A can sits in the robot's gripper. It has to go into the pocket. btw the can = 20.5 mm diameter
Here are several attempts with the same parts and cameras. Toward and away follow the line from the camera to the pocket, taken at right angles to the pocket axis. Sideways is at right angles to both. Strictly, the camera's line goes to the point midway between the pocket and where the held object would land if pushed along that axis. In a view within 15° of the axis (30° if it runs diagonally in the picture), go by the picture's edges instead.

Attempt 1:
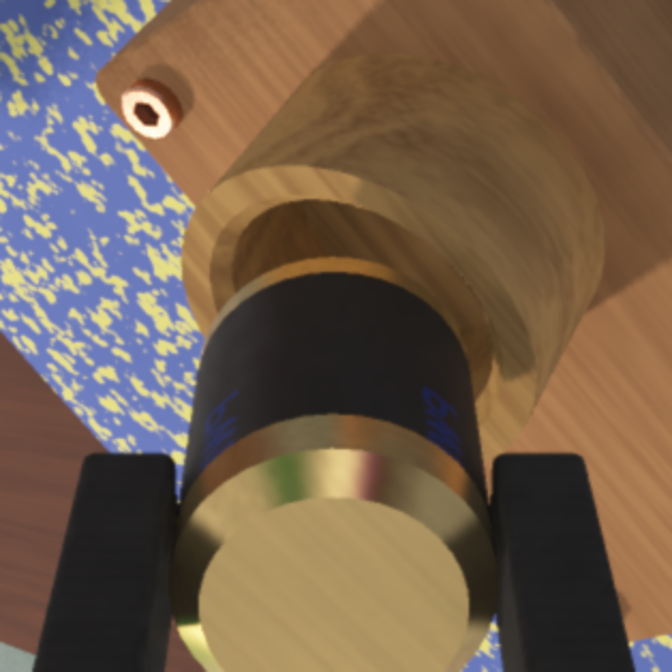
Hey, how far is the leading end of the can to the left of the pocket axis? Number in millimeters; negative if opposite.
-0.5
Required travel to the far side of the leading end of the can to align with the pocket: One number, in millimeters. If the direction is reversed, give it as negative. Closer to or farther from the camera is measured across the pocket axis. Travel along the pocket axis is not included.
0.2

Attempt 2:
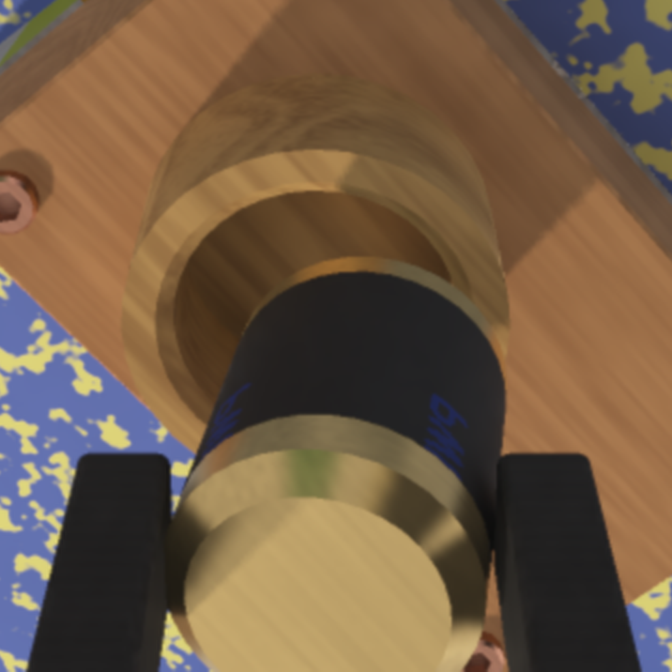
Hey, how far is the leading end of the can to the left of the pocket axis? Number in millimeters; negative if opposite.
-4.6
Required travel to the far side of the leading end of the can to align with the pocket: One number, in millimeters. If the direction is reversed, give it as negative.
-0.2

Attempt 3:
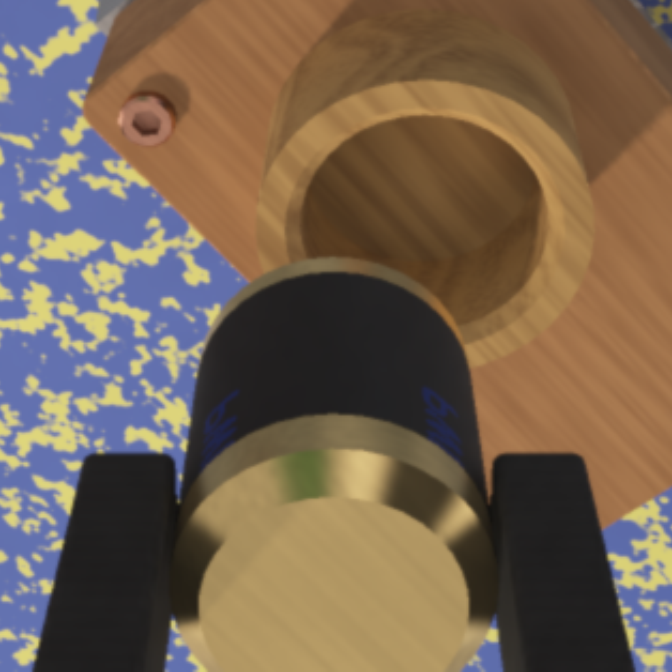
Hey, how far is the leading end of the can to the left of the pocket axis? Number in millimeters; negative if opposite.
7.5
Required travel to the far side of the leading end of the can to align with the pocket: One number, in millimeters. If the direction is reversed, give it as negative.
3.4

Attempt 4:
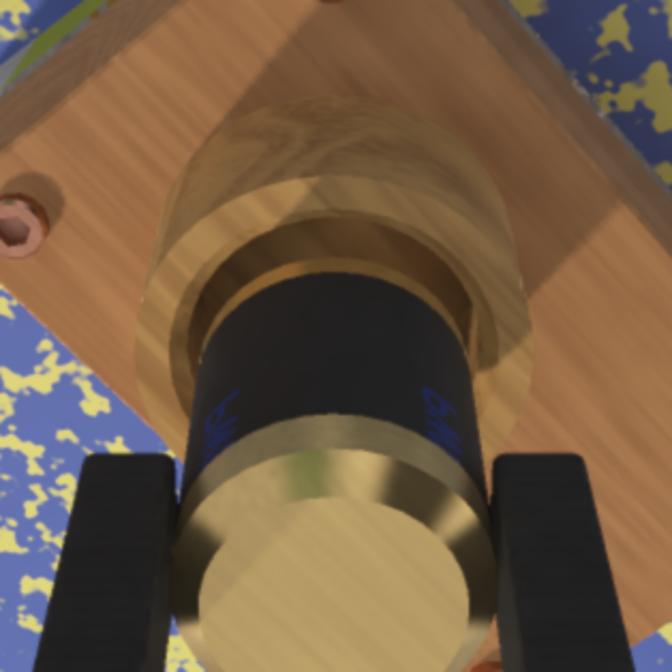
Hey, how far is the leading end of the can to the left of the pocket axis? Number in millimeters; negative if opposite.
0.0
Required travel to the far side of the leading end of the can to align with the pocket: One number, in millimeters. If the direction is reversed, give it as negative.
0.0

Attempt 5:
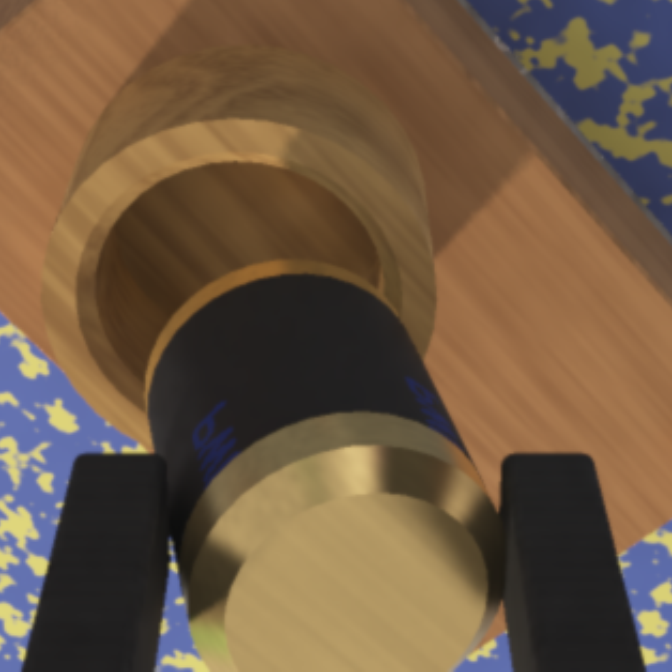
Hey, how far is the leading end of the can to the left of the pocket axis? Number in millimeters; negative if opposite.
-3.2
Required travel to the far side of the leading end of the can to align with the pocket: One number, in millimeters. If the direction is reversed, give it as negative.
-3.2

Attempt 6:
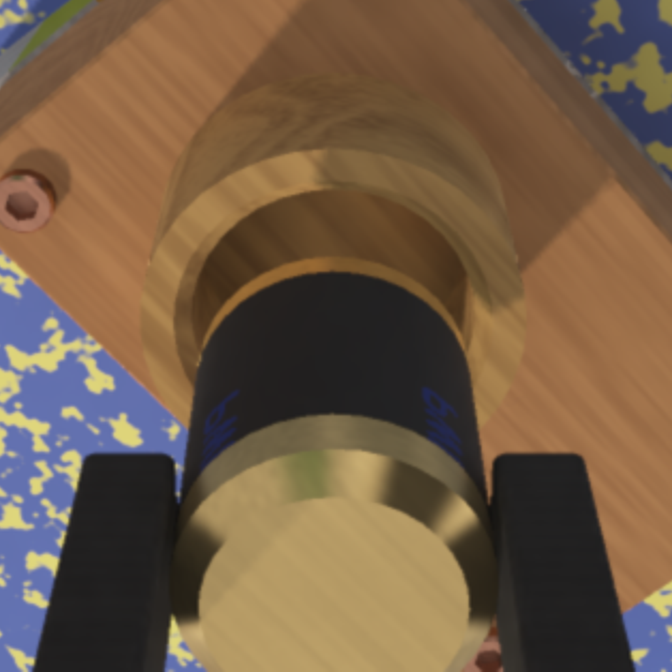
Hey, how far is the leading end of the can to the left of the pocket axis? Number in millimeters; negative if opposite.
0.0
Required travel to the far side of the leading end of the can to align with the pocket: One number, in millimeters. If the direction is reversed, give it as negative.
-0.1

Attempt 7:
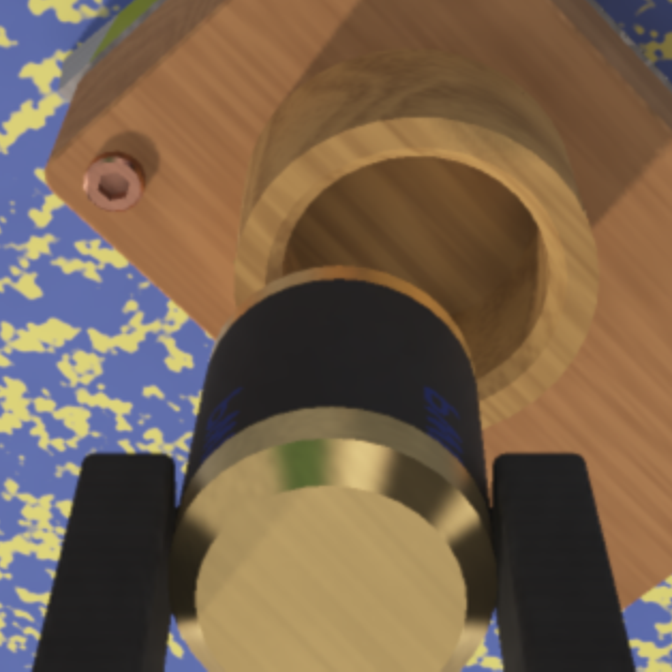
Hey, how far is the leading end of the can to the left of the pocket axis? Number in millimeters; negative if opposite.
6.4
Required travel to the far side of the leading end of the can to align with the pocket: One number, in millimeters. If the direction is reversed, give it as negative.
0.0

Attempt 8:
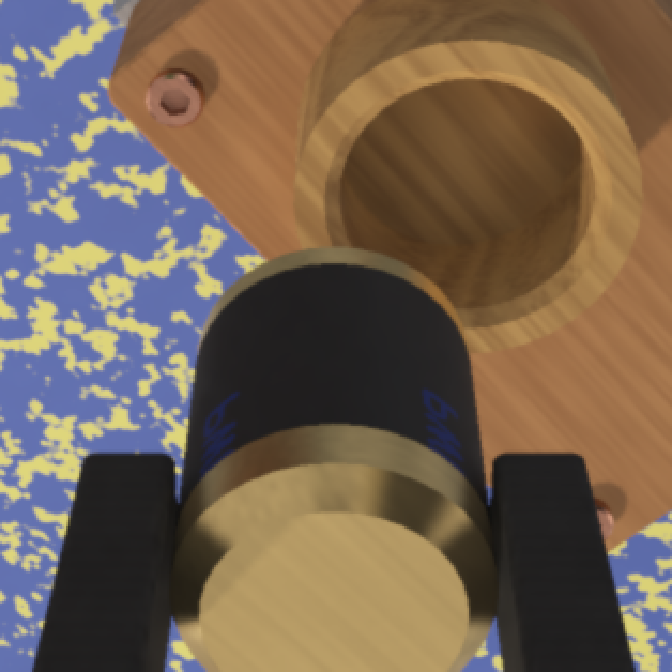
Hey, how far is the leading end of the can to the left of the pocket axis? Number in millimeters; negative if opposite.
12.0
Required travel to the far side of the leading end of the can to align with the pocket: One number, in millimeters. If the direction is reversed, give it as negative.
-0.1
